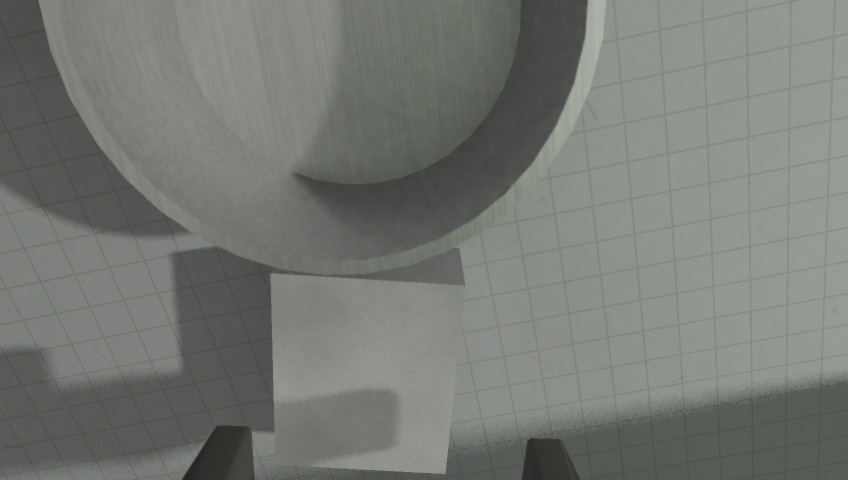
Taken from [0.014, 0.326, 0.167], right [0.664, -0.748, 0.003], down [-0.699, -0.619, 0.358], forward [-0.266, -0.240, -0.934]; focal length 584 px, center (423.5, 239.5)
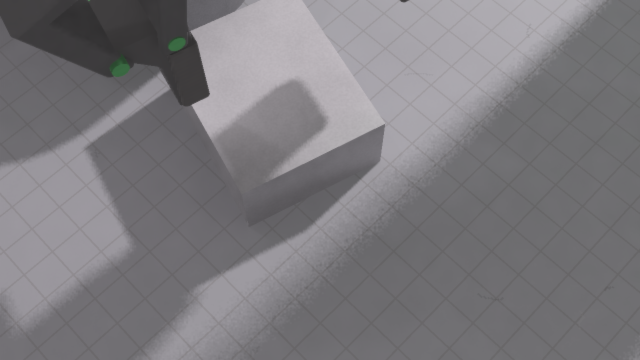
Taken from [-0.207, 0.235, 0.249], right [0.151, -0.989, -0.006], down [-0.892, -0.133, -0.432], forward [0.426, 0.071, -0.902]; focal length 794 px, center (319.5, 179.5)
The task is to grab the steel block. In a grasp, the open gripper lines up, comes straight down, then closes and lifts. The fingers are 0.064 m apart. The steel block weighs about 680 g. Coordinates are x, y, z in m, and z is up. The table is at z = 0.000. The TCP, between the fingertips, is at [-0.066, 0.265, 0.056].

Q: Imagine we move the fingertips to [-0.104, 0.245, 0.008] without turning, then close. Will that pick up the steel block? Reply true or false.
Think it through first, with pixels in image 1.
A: Open fingertips: [274, 457] and [462, 464]
Their height above the table: 0.008 m
Way in: clear.
Between the pads: nothing. They close 0.004 m to the side of it.
Answer: false

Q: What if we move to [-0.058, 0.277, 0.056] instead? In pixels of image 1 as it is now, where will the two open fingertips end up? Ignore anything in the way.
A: [236, 412] and [514, 423]

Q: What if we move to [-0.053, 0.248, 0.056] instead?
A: [345, 464] and [611, 475]

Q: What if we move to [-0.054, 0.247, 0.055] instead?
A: [347, 465] and [610, 476]

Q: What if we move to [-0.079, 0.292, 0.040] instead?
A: [158, 392] and [406, 402]

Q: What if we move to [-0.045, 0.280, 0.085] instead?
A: [212, 458] and [574, 472]

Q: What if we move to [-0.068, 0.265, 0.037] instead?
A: [270, 412] and [507, 422]
